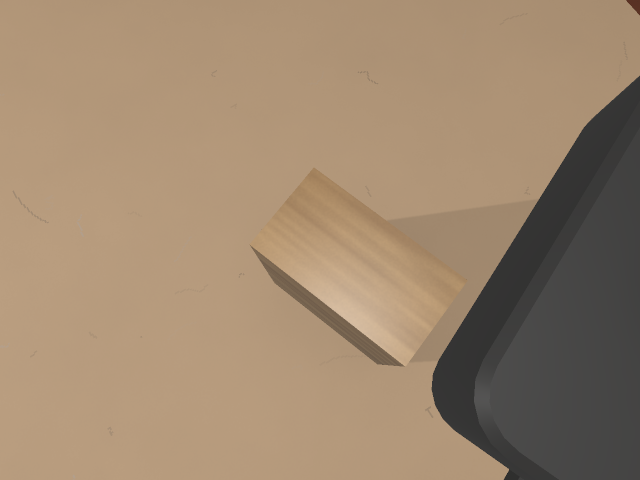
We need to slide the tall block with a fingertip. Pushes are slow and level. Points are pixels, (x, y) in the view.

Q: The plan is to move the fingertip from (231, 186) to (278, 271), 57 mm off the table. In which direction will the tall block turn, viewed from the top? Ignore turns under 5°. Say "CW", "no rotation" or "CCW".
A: CCW
